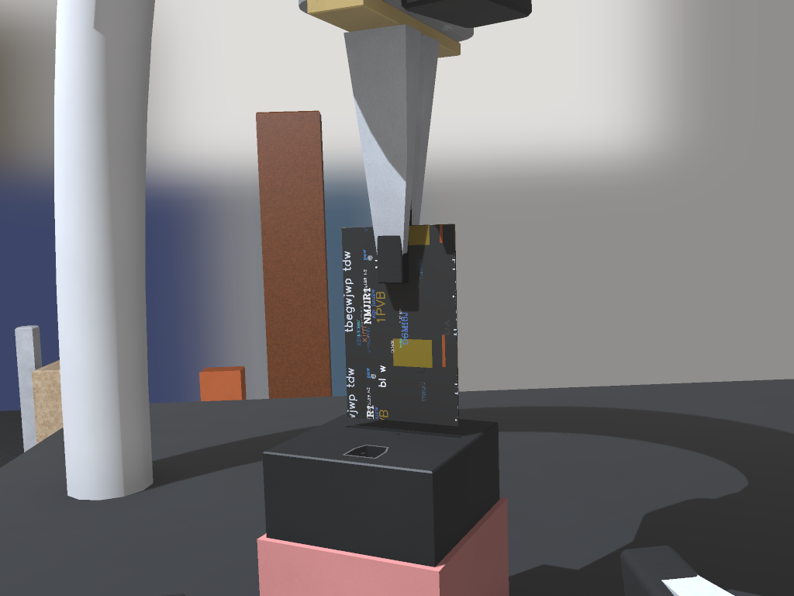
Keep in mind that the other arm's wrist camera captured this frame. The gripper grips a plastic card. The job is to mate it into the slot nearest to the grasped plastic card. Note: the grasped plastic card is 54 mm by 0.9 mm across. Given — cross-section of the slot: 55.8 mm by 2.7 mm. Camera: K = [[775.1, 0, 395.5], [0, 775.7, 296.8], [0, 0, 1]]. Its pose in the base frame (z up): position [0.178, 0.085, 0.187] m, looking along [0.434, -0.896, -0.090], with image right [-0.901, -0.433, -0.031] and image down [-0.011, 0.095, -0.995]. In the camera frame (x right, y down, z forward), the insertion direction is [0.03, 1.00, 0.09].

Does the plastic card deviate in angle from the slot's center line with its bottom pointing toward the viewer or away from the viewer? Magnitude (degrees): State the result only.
Toward, 1°
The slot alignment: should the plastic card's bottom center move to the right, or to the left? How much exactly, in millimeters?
Right, 0.1 mm
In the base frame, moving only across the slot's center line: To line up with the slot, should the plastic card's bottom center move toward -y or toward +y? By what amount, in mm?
+y, 0.3 mm
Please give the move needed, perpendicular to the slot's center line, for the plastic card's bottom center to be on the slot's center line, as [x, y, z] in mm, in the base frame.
[-0.2, 0.3, 0.0]
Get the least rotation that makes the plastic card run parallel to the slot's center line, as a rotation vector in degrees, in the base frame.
[-1, 0, 0]
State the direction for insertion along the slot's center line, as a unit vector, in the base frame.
[0.00, 0.00, -1.00]
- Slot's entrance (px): (401, 431)
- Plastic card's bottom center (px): (401, 421)
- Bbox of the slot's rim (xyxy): [345, 425, 462, 438]
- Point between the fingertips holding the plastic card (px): (397, 282)
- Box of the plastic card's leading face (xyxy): [350, 416, 456, 426]
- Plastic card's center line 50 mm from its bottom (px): (398, 308)
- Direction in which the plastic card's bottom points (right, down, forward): [0.03, 1.00, 0.08]
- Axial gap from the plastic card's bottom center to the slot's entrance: 4.4 mm
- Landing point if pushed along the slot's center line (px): (401, 431)
